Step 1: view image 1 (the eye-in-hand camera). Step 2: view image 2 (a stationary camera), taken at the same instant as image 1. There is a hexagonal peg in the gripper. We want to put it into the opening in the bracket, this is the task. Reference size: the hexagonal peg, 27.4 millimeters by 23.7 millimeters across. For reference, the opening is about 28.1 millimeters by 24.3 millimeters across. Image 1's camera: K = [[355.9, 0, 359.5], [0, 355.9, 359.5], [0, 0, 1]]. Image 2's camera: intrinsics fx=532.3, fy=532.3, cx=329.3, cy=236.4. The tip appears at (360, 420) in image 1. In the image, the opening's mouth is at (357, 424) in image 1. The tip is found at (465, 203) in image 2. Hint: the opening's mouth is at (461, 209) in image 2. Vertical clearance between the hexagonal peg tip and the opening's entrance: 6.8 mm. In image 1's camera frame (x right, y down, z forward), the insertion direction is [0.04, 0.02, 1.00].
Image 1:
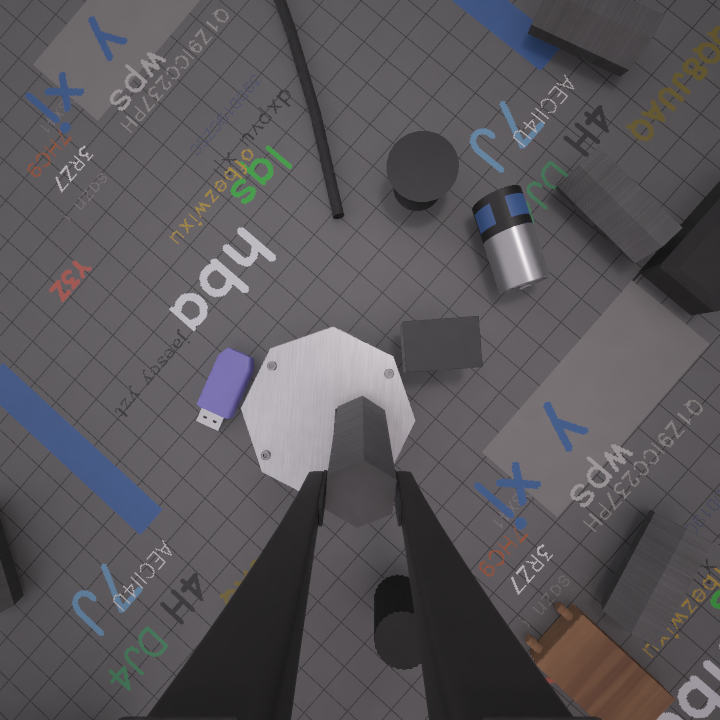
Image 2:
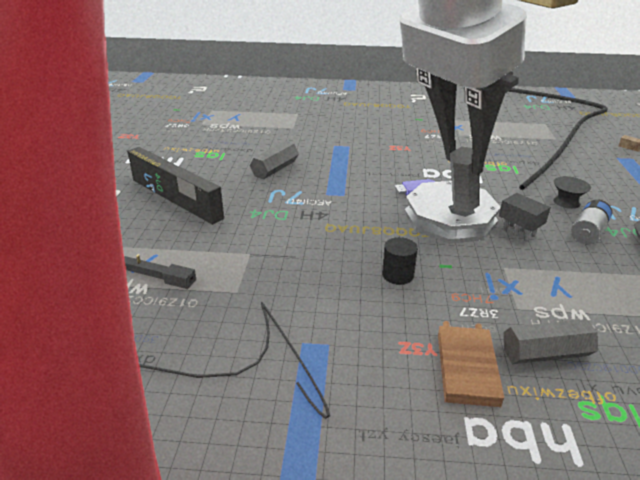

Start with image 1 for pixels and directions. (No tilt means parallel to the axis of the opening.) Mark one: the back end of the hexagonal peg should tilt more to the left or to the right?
left

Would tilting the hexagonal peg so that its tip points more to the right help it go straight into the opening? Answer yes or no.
yes

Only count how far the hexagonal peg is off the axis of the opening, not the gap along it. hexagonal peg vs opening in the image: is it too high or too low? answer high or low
high

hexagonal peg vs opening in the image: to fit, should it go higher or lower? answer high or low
low

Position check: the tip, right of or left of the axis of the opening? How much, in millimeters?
2 mm right

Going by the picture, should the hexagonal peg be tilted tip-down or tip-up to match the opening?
tip-down

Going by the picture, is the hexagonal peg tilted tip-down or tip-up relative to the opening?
tip-up
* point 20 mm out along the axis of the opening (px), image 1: (355, 430)
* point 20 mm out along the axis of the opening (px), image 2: (464, 191)
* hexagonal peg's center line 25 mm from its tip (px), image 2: (465, 183)
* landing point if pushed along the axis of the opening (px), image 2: (464, 209)
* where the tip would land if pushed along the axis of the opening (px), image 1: (360, 418)

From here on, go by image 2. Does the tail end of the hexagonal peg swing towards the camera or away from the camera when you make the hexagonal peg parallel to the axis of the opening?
away

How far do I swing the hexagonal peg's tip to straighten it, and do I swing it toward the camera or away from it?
15°, toward the camera
